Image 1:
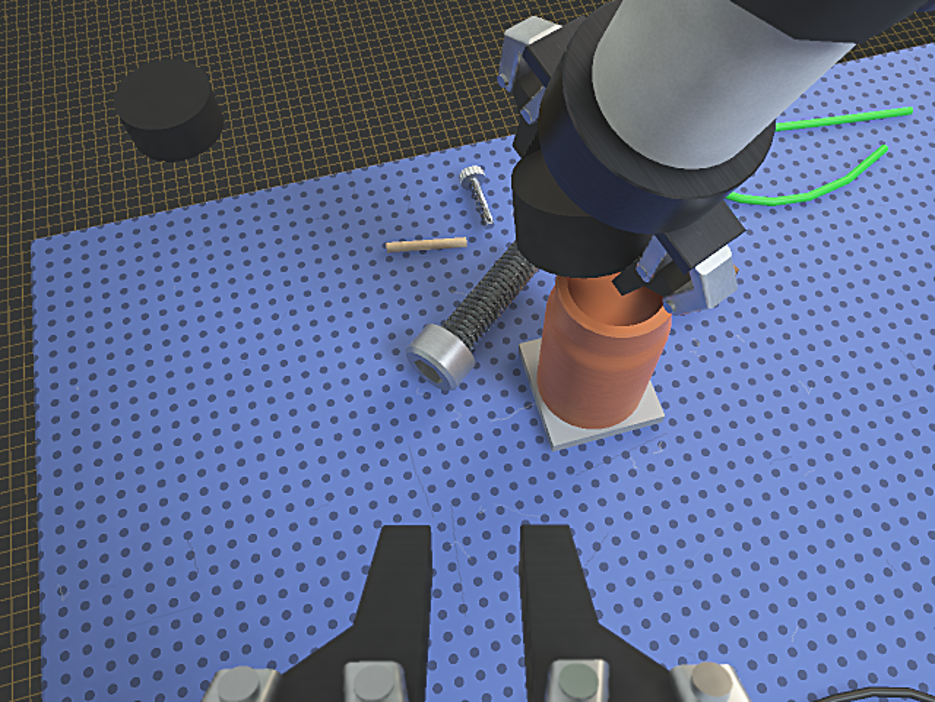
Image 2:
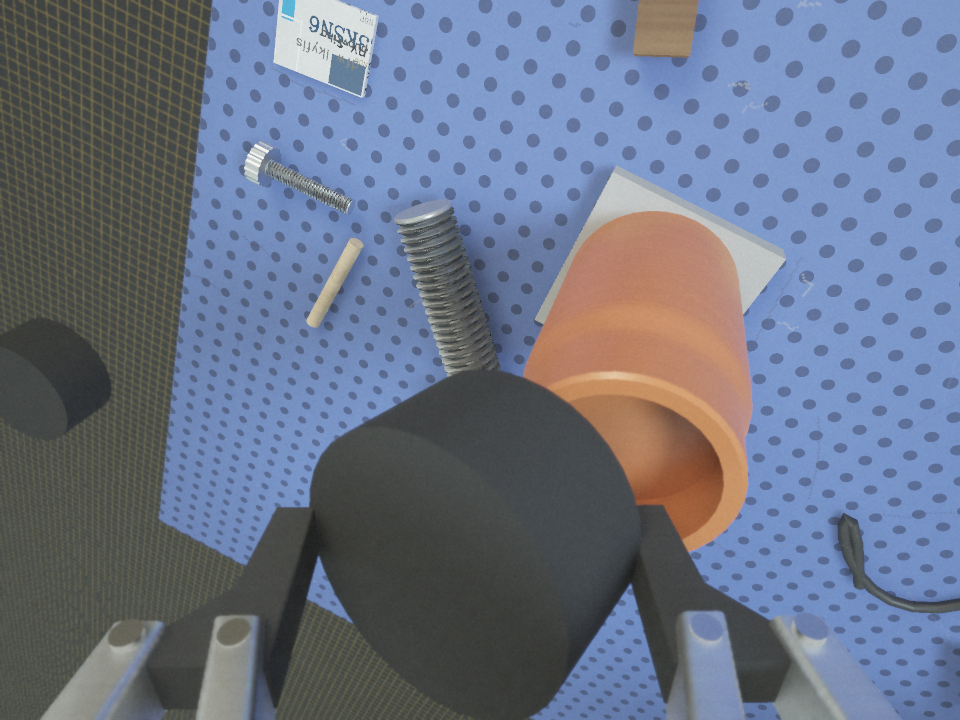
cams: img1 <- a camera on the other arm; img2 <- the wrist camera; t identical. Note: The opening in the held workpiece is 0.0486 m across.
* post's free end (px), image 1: (617, 282)
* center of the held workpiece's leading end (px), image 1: (585, 234)
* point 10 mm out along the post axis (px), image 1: (621, 268)
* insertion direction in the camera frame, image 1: [0.00, 0.46, 0.89]
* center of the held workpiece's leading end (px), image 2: (510, 498)
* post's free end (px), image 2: (618, 476)
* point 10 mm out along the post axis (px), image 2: (612, 511)
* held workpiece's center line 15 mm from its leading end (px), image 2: (465, 539)
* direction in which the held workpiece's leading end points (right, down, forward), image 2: [0.57, -0.32, 0.75]
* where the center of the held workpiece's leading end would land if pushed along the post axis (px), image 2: (523, 463)
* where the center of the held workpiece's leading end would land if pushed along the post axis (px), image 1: (582, 250)
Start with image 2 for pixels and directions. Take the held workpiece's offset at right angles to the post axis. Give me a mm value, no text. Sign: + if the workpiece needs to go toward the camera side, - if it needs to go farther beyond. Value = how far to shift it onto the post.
3.7
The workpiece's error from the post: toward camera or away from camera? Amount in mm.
Away from camera, 3.7 mm.
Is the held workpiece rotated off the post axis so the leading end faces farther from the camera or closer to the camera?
farther
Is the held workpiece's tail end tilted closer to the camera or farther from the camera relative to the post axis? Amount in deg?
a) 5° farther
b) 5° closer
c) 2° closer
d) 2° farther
b
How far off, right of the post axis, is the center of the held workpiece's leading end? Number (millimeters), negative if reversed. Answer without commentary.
-19.2
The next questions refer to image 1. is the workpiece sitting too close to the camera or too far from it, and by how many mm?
too far from the camera, 10.8 mm
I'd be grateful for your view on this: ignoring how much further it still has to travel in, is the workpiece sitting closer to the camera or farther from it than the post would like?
farther
